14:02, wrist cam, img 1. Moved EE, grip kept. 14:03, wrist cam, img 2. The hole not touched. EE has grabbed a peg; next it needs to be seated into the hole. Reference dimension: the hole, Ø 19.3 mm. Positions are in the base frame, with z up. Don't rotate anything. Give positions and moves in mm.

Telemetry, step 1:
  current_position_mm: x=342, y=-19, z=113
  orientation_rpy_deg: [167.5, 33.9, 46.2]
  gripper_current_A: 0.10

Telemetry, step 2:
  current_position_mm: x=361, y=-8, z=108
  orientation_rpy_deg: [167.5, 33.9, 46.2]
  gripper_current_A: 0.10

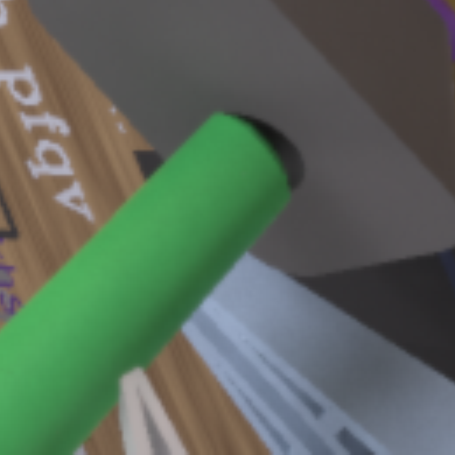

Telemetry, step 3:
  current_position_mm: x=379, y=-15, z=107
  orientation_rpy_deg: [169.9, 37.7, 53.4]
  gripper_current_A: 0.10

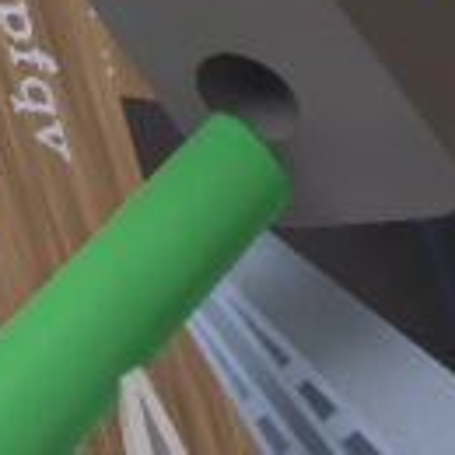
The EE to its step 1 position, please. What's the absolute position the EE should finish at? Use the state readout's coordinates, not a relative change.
x=342, y=-19, z=113
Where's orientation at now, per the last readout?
[169.9, 37.7, 53.4]
